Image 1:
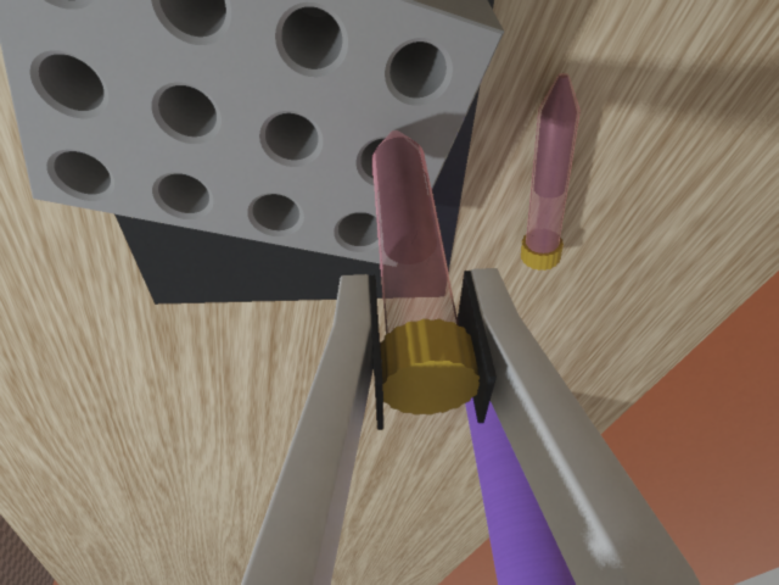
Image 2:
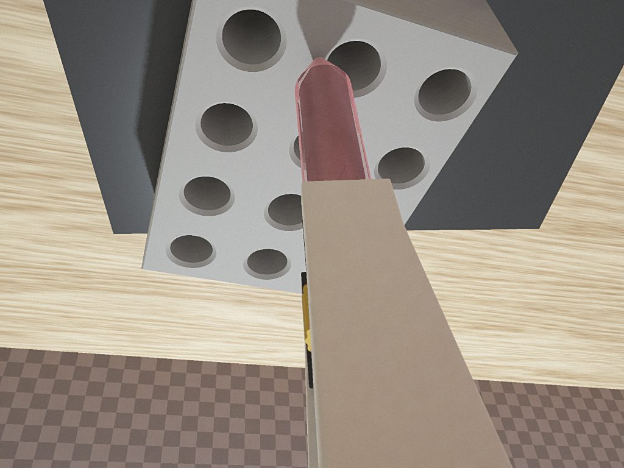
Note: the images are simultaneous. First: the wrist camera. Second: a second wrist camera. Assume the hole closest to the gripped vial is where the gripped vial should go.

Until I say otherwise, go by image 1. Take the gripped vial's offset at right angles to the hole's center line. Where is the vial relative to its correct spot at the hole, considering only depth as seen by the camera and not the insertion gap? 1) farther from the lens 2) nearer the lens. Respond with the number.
2

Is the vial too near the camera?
Yes

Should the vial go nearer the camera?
No

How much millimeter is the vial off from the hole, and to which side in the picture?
5 mm to the right
